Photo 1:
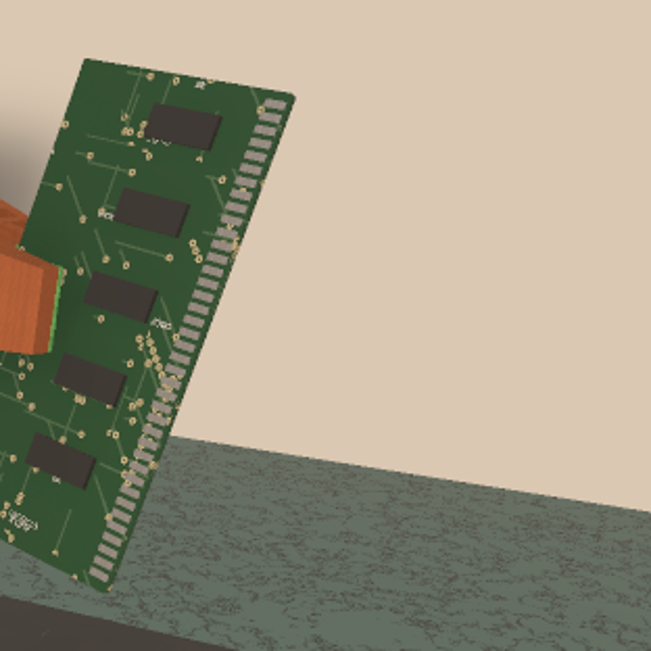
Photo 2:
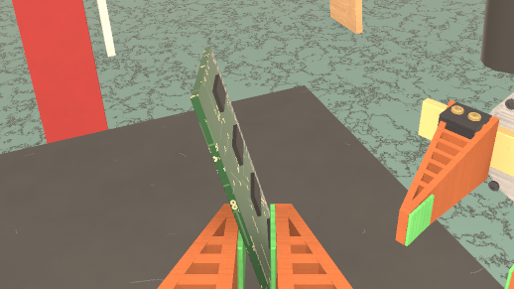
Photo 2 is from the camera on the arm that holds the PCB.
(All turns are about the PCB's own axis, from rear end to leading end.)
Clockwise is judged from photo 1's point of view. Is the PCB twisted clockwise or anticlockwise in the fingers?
clockwise
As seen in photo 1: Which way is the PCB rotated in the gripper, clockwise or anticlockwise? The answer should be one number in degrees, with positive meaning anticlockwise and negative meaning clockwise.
-17.7
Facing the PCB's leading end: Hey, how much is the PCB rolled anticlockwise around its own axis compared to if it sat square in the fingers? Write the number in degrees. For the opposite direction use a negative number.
-17.7
